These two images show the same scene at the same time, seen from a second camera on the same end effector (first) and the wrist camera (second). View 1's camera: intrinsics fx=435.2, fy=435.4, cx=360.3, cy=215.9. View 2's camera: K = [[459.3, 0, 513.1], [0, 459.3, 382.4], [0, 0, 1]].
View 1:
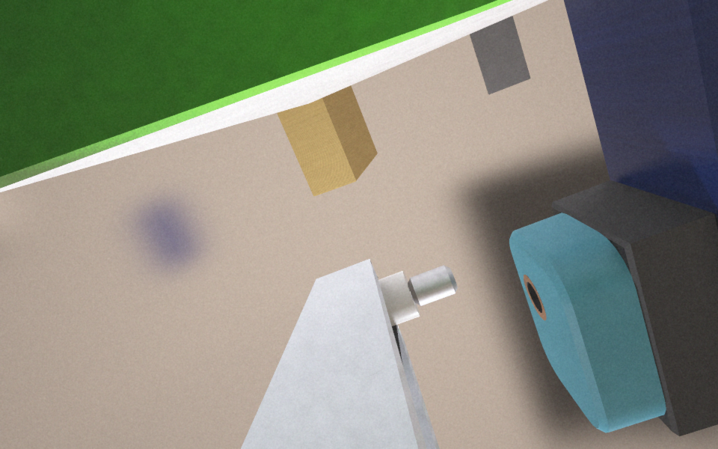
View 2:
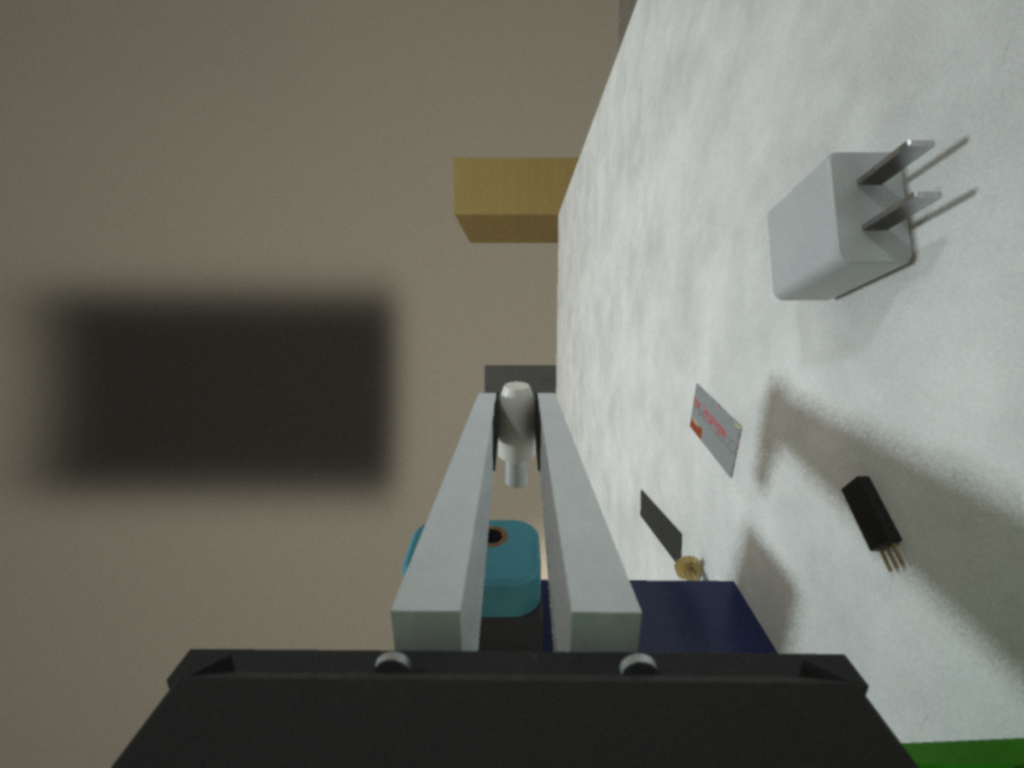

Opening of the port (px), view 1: [534, 297]
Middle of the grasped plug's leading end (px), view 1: [453, 277]
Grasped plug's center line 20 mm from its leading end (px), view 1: [393, 299]
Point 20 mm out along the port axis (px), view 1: [469, 320]
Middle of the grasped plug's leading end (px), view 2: [516, 484]
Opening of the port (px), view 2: [491, 536]
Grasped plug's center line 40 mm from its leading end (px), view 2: [516, 394]
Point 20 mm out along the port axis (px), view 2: [490, 494]
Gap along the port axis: 19.5 mm
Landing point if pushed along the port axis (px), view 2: [516, 523]
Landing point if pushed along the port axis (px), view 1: [514, 255]
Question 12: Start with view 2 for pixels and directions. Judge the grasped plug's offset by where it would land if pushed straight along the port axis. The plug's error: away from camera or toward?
Away from the camera.
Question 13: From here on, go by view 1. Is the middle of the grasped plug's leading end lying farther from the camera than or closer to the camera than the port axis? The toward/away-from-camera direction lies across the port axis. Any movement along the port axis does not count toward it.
Farther
